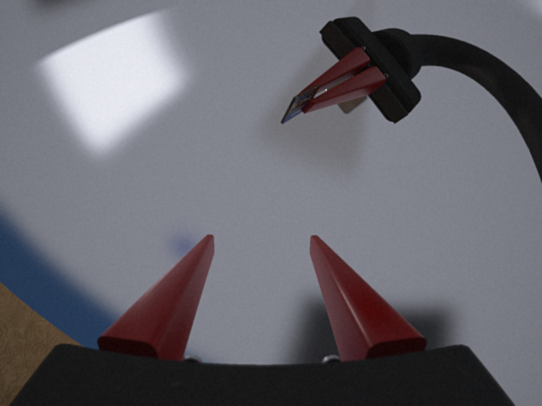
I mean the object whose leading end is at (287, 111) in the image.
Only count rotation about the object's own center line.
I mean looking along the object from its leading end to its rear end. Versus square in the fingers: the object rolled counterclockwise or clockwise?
Counterclockwise
